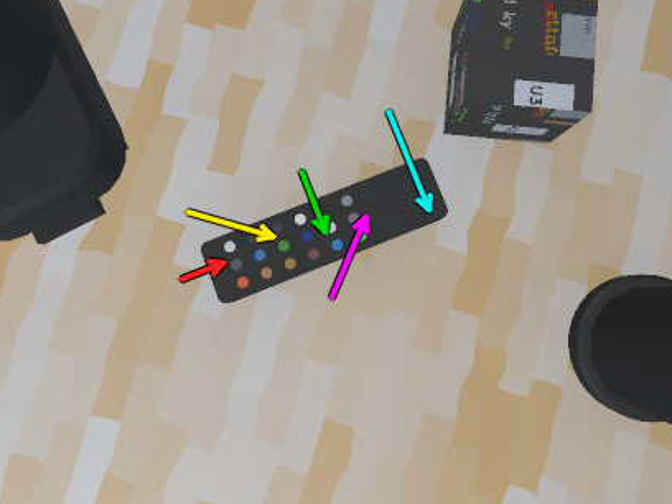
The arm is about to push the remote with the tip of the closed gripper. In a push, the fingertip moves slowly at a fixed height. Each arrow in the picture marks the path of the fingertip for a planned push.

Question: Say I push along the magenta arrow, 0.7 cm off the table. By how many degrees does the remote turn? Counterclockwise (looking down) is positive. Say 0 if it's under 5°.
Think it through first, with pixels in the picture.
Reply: The push goes from [331, 297] to [365, 217].
In the picture, it goes mostly up.
The center of mass is at [325, 230].
The push's line passes right of the center of mass.
Pushing up, right of the center of mass, turns it counterclockwise.
Answer: 16
